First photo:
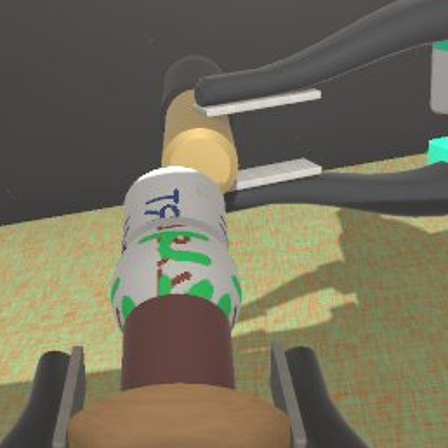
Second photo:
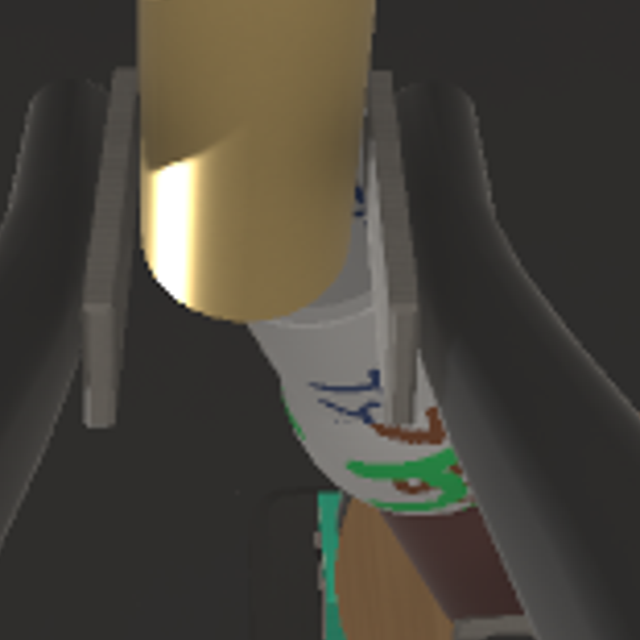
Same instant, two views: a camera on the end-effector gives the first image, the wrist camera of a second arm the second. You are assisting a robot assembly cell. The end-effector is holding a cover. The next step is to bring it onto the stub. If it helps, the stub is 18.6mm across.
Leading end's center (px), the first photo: (174, 206)
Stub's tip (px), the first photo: (199, 168)
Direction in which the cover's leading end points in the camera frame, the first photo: [0.00, -0.68, 0.74]
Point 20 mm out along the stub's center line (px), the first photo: (201, 192)

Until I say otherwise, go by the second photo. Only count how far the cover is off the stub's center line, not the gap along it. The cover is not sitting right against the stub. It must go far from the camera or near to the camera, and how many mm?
Near to the camera, by 7.2 mm.
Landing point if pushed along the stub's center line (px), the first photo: (174, 201)
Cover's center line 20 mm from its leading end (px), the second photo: (389, 324)
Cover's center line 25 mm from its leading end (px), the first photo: (175, 279)
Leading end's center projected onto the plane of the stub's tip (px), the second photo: (329, 184)

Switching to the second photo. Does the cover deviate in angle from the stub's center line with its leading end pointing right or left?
Left

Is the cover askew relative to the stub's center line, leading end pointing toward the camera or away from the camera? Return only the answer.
Toward

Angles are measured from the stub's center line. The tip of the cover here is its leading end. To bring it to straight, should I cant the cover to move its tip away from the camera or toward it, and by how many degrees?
Tip away from the camera, 2°
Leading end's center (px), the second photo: (327, 212)

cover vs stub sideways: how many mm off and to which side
7.3 mm, right
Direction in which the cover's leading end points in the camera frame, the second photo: [-0.33, -0.68, -0.65]
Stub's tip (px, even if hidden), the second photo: (245, 243)
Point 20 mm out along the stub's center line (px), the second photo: (239, 365)
